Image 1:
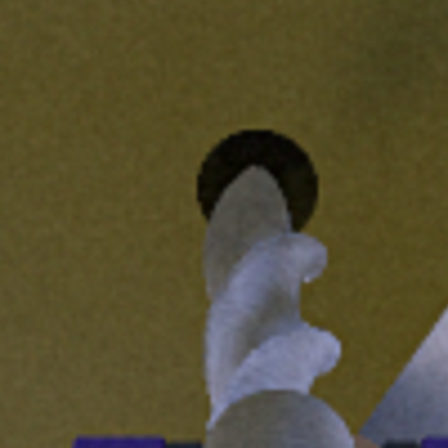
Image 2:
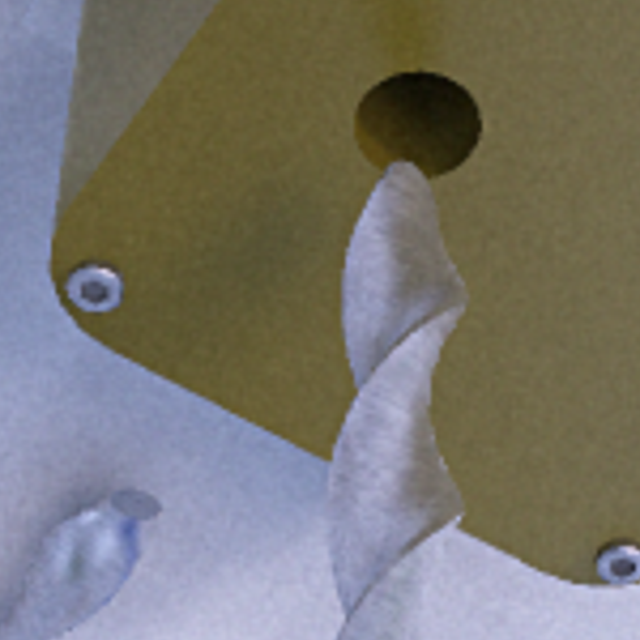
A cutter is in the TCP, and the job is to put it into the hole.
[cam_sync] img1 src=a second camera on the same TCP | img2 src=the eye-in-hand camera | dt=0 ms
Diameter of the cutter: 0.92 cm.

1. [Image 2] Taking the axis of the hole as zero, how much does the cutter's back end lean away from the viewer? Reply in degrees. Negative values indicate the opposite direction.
-1
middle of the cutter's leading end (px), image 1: [263, 223]
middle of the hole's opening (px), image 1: [257, 188]
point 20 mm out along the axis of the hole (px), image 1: [252, 249]
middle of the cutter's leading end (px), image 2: [409, 212]
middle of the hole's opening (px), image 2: [417, 126]
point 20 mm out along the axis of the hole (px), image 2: [418, 287]
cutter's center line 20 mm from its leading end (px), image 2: [401, 380]
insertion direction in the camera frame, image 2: [0.01, -0.74, 0.67]
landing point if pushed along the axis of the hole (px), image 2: [409, 124]
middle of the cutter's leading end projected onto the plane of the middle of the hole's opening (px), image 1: [265, 190]
